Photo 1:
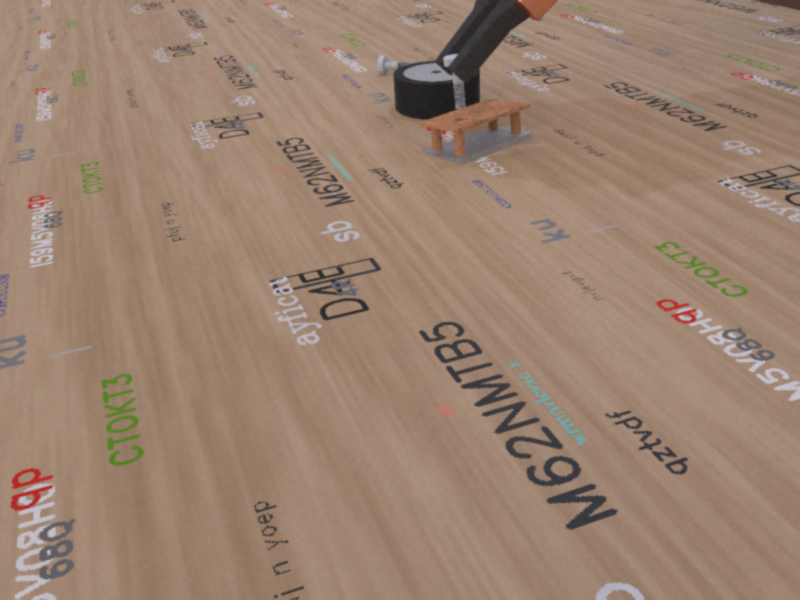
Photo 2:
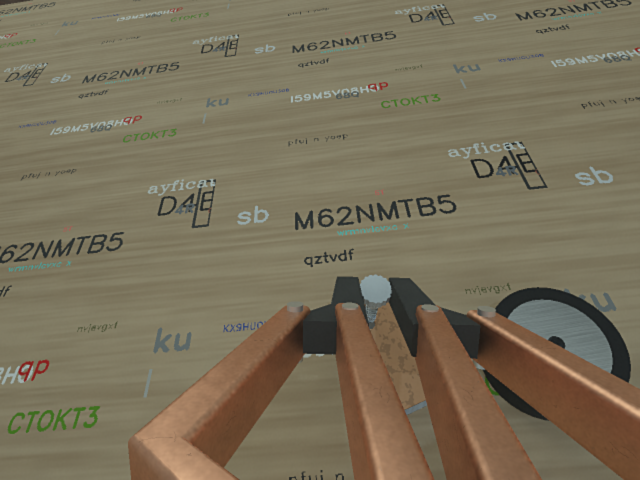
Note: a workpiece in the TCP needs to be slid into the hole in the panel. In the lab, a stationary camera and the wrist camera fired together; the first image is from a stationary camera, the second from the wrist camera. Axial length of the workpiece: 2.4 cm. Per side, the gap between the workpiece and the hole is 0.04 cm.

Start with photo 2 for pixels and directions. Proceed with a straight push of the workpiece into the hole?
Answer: Yes. It's lined up and straight, so slide it straight in.
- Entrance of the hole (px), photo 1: [461, 118]
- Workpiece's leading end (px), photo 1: [460, 107]
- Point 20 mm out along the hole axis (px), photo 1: [457, 76]
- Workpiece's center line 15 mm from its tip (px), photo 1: [457, 75]
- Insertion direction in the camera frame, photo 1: [0.12, 0.89, 0.44]
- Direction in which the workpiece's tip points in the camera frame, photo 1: [0.12, 0.89, 0.44]
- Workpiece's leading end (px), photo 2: [369, 317]
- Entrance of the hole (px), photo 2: [368, 322]
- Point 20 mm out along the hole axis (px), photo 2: [373, 300]
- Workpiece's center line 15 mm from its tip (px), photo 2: [373, 300]
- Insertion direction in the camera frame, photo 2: [0.02, 0.61, 0.79]
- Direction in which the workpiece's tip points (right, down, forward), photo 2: [0.02, 0.61, 0.79]
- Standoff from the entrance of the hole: 5.4 mm
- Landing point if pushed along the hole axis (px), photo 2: [368, 323]
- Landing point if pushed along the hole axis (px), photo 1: [461, 118]
